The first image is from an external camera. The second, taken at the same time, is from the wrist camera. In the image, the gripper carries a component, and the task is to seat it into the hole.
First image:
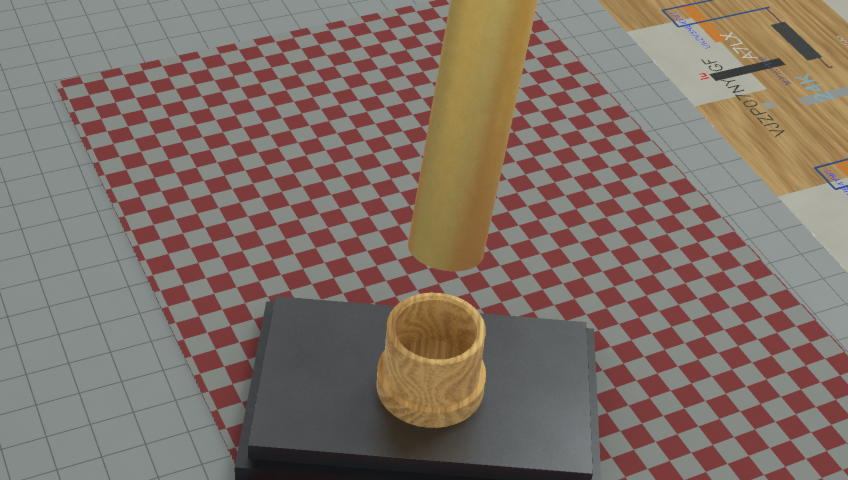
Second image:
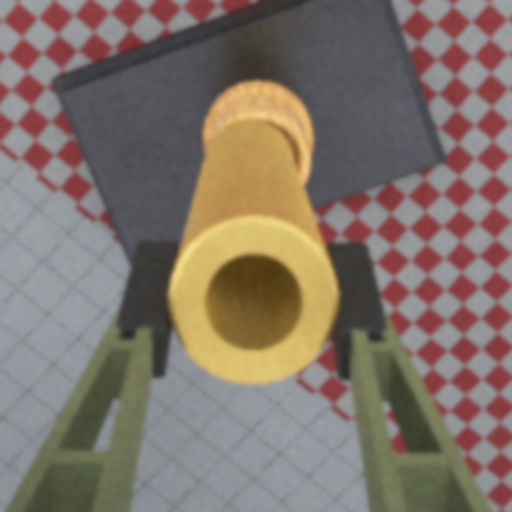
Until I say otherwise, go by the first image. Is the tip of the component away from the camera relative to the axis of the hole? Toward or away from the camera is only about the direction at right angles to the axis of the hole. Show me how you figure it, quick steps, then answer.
The first image: tip at (445, 249), hole at (436, 326)
The second image: tip at (248, 162), hole at (258, 162)
Let g be the gap along the axis, d the offset away from the first image's camera, and s the offset to the right in the first image
s ≈ 0.4 mm
In the first image it looks 23.9 mm out along the axis: 0.69 g + 0.72 d = 23.9
In the second image it looks 0.1 mm out along the axis: 0.34 g - 0.89 d - 0.3 s = 0.1
Solving: g = 24.9 mm, d = 9.3 mm
=> yes
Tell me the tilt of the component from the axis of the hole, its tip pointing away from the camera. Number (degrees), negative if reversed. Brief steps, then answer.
Tip at (445, 249)
50 mm back along its center line: (473, 105)
If it were straight, that would be at (458, 120)
The difference has a component of 18.2 px away from the camera
At about 2.15 px/mm, that's 18.2 / 2.15 = 8.5 mm
Its back end leans asin(8.5 / 50) = 10° that way, so its tip points toward the camera
=> -10
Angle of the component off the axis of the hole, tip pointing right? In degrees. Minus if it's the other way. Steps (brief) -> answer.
Tip at (445, 249)
50 mm back along its center line: (473, 105)
If it were straight, that would be at (458, 120)
The difference has a component of 13.0 px right
At about 3.51 px/mm, that's 13.0 / 3.51 = 3.7 mm
Its back end leans asin(3.7 / 50) = 4° that way, so its tip points left
=> -4
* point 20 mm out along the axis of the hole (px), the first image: (440, 281)
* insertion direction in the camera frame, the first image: [-0.07, 0.73, 0.68]
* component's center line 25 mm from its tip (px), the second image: (249, 179)
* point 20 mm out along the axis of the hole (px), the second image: (258, 186)
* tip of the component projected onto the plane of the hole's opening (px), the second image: (249, 133)
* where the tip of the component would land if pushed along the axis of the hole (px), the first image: (439, 306)
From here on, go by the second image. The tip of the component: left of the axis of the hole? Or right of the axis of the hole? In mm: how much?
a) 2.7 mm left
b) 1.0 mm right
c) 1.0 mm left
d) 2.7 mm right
a
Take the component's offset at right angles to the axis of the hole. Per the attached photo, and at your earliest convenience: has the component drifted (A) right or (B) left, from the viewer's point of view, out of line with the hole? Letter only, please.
B
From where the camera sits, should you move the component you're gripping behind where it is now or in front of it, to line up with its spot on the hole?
Behind
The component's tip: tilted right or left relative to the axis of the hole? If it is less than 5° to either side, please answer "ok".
ok
